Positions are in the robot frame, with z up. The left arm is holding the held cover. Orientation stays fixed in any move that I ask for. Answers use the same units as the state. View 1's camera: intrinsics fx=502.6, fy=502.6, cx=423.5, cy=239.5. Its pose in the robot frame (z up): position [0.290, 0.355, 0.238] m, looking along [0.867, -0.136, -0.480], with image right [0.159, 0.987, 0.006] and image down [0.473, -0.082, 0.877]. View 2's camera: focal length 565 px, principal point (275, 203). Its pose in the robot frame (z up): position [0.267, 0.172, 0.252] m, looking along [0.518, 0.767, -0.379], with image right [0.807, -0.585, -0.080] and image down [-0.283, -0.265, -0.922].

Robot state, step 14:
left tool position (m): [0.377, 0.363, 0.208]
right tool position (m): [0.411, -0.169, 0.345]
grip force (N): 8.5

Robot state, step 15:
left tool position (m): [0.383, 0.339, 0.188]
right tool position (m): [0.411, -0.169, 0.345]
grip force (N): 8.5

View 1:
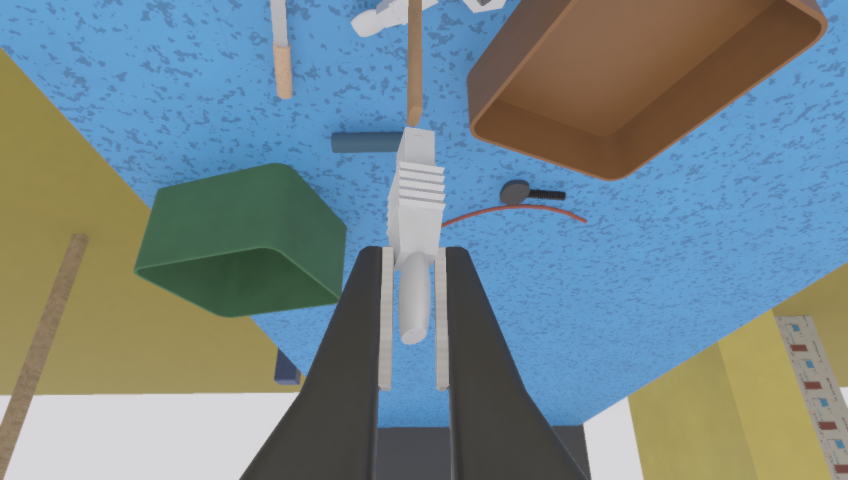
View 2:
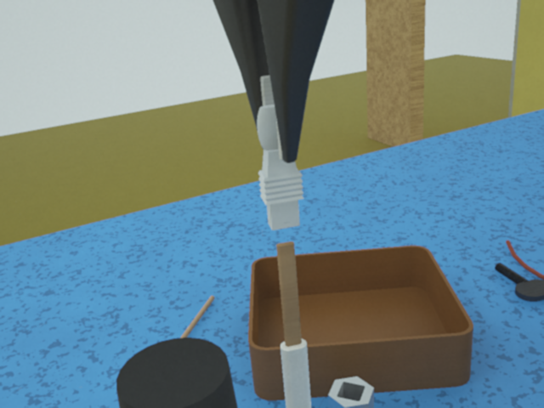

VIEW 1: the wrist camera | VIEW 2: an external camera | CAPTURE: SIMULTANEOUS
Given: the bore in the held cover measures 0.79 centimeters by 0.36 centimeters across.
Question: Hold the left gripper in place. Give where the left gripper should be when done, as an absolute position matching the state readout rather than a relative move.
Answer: [0.383, 0.339, 0.188]

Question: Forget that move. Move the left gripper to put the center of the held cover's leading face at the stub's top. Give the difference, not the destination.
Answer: [0.000, 0.000, -0.008]
